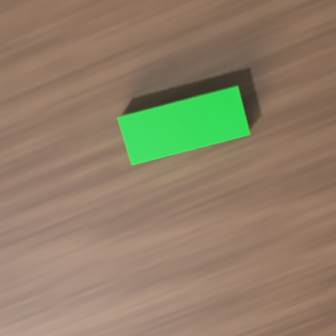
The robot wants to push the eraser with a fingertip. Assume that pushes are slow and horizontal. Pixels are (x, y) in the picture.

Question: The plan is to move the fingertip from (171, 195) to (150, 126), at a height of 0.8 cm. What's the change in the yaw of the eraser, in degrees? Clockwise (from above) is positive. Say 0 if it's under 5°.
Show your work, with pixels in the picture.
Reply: In the picture, it goes mostly up.
The center of mass is at (185, 124).
The push's line passes left of the center of mass.
Pushing up, left of the center of mass, turns it clockwise.
Answer: 35
